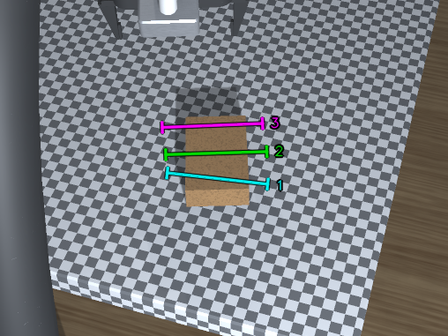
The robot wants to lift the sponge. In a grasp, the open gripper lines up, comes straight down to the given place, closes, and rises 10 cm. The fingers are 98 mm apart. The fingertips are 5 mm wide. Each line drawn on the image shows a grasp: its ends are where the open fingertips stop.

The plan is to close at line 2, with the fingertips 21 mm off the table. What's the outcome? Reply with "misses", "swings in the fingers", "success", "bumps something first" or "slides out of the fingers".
success
